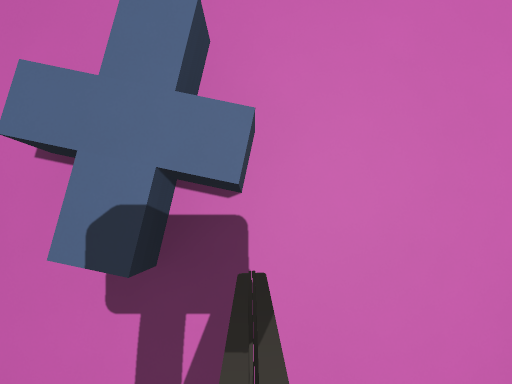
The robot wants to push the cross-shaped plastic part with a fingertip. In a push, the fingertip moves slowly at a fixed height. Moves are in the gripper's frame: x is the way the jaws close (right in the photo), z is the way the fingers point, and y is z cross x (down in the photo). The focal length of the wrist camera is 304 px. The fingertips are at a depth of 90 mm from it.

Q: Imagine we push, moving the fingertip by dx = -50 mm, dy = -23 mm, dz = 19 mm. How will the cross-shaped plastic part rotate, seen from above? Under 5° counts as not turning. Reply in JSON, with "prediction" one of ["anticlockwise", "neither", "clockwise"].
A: {"prediction": "clockwise"}

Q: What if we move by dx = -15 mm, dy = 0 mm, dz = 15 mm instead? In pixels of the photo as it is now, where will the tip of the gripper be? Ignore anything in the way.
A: (206, 248)

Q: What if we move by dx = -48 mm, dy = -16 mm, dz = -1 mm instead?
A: (66, 251)
